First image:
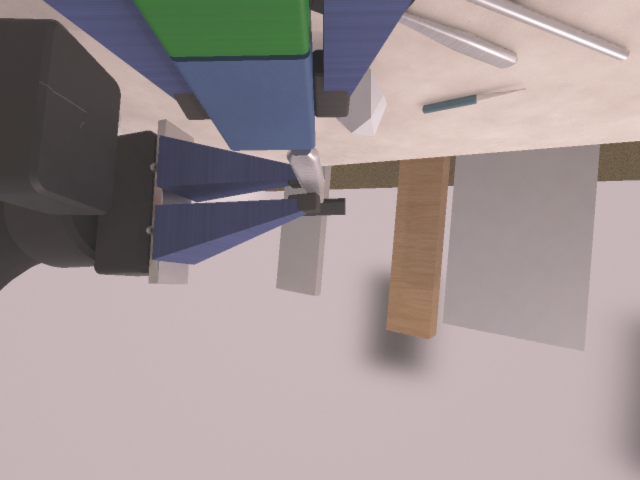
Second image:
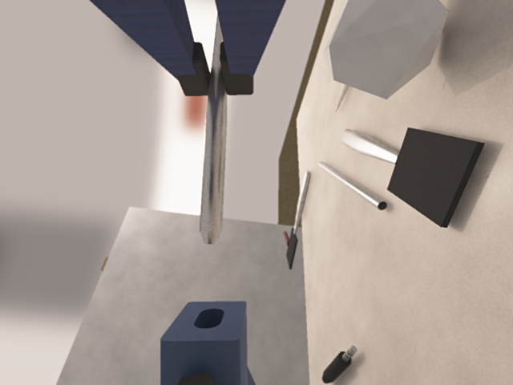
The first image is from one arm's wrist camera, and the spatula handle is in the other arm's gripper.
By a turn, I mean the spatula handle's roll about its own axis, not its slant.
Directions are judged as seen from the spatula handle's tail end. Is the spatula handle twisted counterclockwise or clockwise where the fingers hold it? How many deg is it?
0 degrees

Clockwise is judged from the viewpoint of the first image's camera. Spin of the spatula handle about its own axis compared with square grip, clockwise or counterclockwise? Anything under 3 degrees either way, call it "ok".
ok
